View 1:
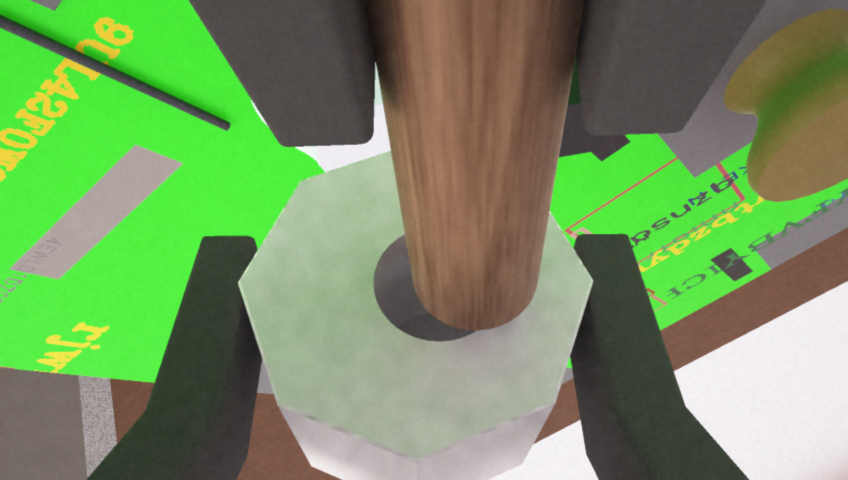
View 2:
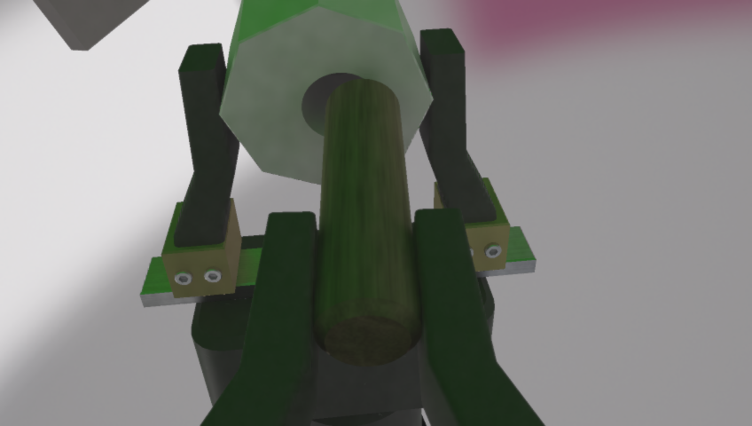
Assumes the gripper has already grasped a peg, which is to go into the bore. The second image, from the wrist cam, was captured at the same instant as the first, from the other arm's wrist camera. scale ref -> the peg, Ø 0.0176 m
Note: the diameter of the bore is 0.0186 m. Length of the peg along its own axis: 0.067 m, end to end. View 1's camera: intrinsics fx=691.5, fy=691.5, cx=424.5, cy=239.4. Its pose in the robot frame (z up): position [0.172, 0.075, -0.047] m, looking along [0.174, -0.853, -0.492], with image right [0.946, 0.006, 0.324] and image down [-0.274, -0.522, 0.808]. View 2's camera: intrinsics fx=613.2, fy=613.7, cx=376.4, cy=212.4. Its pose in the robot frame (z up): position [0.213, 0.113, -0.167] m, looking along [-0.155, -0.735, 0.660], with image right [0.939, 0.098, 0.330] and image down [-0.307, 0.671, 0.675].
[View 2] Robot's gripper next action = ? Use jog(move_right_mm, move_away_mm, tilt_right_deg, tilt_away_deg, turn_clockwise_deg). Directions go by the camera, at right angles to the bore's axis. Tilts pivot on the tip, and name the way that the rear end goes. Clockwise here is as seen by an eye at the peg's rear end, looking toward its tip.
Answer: jog(-5.2, -0.3, 4, 0, 0)

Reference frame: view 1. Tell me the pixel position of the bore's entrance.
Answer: (438, 281)

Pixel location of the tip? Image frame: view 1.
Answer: (475, 278)

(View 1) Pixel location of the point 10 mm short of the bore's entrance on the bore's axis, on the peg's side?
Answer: (440, 245)

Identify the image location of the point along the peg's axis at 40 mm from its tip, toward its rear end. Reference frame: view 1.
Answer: (474, 79)

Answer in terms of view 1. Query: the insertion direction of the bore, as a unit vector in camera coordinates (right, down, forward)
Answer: [-0.01, 0.52, 0.86]

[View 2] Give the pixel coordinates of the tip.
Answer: (362, 106)

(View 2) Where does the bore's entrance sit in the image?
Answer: (340, 107)

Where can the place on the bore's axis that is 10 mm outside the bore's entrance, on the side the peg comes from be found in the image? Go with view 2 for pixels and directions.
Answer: (343, 131)

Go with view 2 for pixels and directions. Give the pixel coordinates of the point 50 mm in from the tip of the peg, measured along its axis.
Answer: (366, 262)

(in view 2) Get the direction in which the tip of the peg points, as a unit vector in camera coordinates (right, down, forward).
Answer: [-0.03, -0.68, 0.73]

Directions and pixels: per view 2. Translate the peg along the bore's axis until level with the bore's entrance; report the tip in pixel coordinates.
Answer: (362, 105)

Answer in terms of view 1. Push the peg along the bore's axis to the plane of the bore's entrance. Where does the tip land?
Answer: (474, 280)
